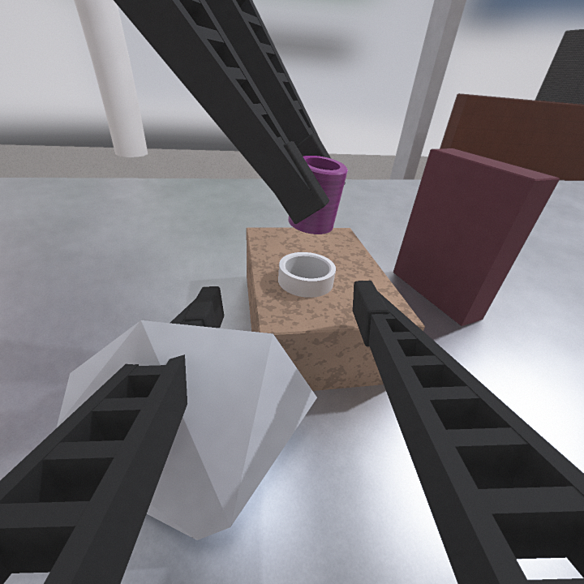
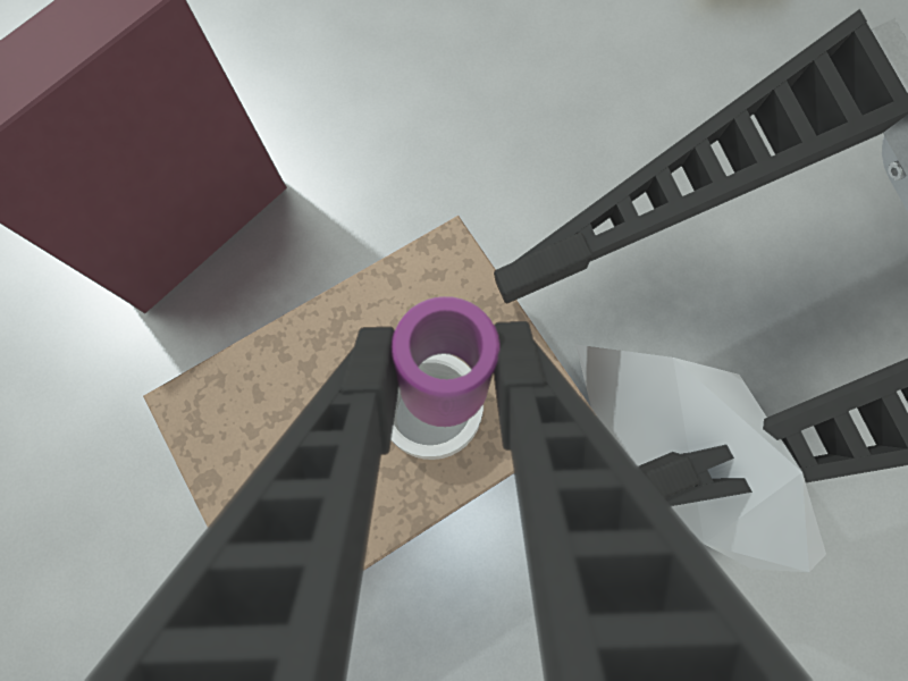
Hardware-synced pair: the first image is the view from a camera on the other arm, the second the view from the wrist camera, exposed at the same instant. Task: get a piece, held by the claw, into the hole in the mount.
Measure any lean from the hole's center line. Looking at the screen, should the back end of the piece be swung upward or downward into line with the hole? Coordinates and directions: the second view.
downward
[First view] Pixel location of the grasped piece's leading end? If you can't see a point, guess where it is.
(310, 222)
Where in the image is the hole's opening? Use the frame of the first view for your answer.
(307, 265)
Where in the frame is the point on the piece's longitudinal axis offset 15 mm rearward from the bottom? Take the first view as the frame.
(318, 186)
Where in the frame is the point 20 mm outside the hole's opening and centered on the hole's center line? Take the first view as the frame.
(312, 223)
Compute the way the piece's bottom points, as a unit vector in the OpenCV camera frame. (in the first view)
[-0.15, 0.77, 0.62]
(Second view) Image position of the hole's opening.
(430, 402)
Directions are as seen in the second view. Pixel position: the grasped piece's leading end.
(444, 383)
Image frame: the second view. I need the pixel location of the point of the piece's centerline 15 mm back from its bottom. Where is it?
(445, 359)
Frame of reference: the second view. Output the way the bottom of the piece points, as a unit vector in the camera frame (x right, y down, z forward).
[-0.03, 0.35, 0.93]
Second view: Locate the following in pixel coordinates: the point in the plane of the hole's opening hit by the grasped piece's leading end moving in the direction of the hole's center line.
(446, 401)
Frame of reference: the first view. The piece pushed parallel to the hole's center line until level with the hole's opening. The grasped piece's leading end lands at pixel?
(305, 269)
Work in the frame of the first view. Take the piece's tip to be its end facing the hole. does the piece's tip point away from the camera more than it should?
yes
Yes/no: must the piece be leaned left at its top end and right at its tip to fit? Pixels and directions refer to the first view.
yes
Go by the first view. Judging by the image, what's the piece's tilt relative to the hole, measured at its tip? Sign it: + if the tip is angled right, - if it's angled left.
-4°
